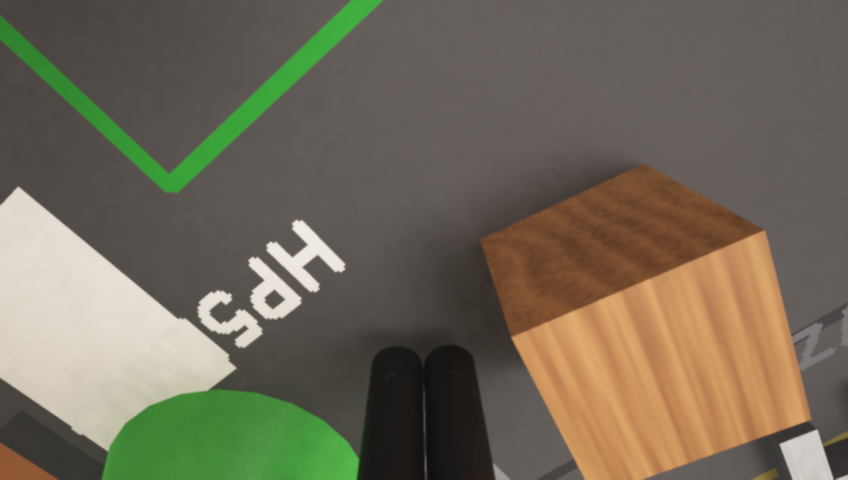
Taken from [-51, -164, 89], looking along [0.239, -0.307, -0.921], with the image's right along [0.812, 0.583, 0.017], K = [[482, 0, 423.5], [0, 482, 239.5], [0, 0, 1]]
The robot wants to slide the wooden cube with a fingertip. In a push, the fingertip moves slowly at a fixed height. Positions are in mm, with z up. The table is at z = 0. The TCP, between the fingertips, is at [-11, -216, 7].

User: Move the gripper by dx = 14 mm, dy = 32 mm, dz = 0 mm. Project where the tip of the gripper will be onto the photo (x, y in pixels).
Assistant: [574, 301]

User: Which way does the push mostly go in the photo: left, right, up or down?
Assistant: right

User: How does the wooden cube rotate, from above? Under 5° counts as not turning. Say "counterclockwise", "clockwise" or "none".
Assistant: none
